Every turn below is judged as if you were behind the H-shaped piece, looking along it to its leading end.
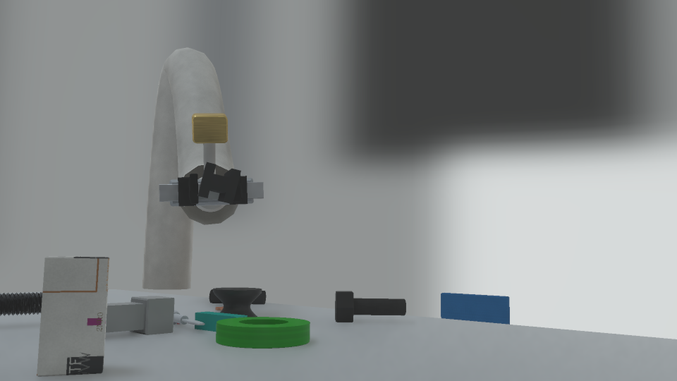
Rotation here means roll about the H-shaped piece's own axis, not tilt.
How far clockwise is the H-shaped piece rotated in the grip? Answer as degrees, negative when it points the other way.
-16

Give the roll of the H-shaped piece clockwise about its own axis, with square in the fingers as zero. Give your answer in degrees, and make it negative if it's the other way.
-16
